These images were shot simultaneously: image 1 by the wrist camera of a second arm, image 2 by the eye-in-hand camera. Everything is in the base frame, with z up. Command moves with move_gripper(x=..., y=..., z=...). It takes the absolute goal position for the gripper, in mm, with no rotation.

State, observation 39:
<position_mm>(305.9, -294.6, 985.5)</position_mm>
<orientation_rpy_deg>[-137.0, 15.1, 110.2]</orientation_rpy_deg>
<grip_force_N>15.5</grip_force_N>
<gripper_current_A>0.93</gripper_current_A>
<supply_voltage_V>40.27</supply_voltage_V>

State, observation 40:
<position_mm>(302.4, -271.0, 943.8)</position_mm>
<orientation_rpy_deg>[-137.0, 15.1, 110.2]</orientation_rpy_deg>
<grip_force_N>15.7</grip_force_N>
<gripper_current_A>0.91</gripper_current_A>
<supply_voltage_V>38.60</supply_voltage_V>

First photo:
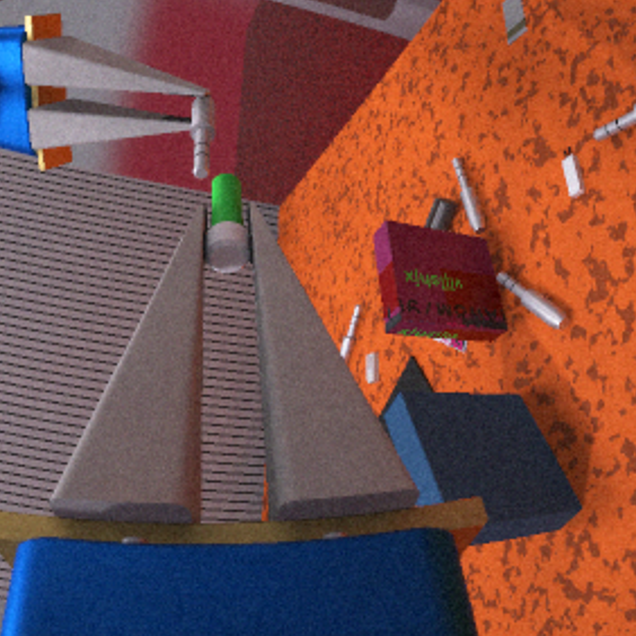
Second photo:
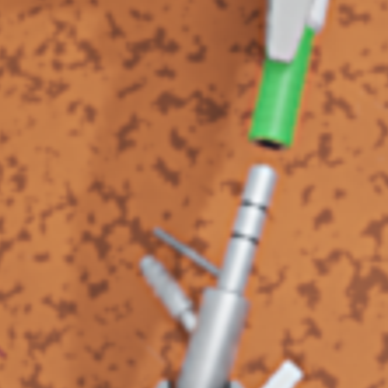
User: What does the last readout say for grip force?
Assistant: 15.7 N
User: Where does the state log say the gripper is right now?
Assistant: (302.4, -271.0, 943.8)
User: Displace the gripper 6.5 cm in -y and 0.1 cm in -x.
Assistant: move_gripper(x=301.4, y=-336.0, z=943.8)
